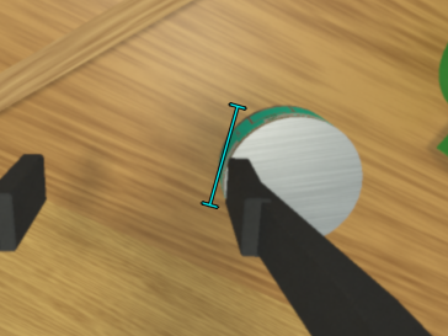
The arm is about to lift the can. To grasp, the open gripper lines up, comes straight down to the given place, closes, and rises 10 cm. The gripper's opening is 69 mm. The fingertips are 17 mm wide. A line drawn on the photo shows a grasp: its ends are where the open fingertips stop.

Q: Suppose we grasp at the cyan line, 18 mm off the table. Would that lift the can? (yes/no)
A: no
